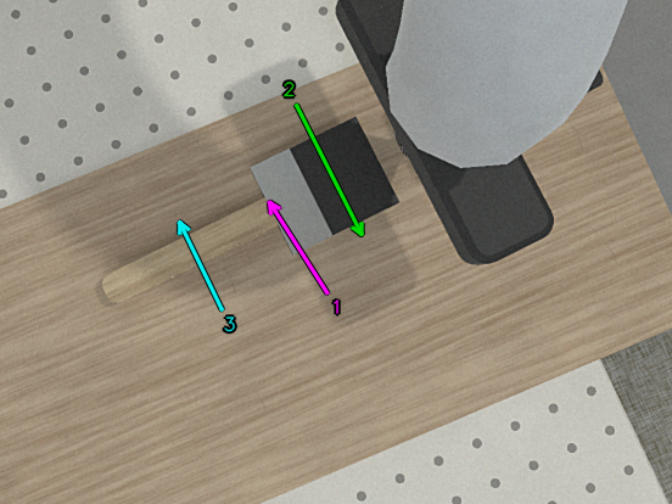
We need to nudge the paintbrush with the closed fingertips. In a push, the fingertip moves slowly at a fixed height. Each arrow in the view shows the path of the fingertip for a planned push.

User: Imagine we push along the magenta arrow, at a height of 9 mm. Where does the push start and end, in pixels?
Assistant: From (327, 293) to (269, 202)

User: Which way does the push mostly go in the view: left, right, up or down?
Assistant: up

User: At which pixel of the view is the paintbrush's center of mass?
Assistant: (275, 209)

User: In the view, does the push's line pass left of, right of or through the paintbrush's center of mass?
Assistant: Through it

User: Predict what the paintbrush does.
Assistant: It slides along with almost no turn.
